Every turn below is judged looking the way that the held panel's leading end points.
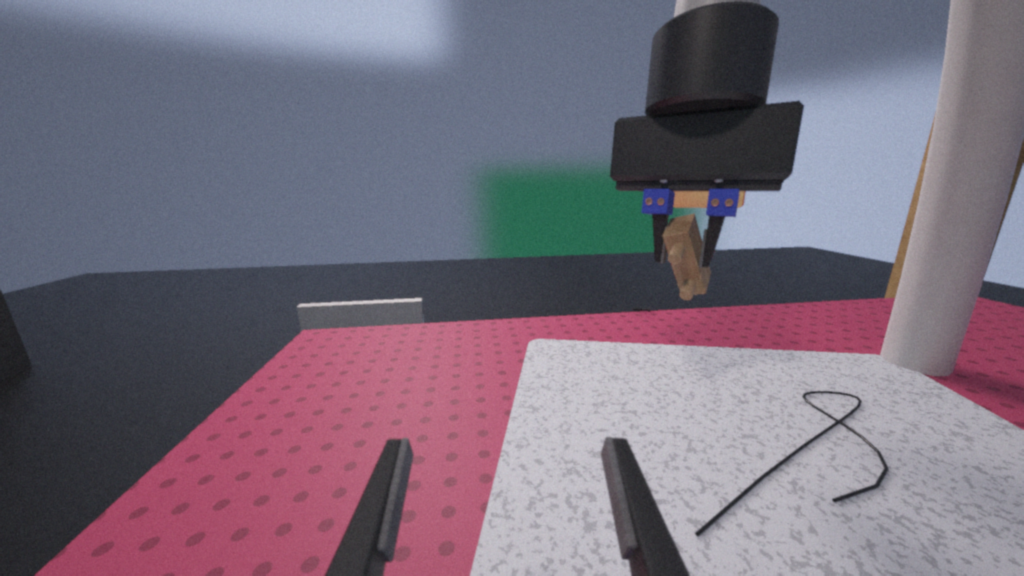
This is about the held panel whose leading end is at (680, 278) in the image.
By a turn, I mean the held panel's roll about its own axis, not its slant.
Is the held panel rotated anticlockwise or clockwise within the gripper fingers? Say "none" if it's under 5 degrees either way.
clockwise
